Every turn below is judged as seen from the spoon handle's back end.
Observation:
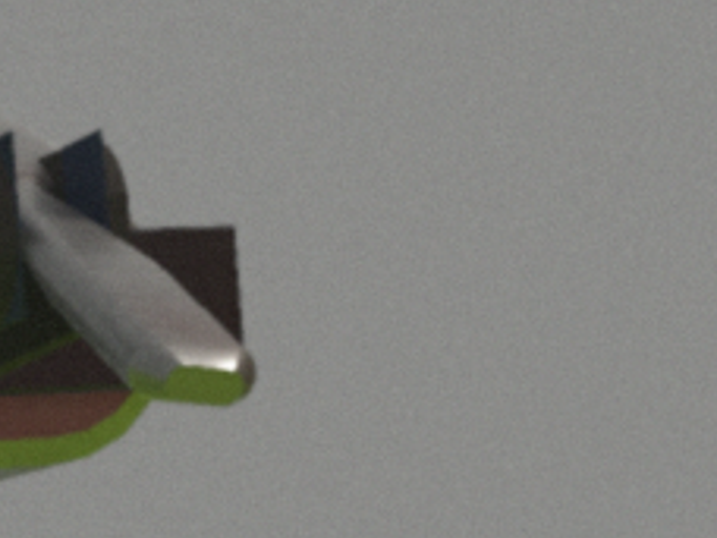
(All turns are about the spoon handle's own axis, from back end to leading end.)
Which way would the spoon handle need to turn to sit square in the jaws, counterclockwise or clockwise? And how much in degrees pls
8 deg clockwise
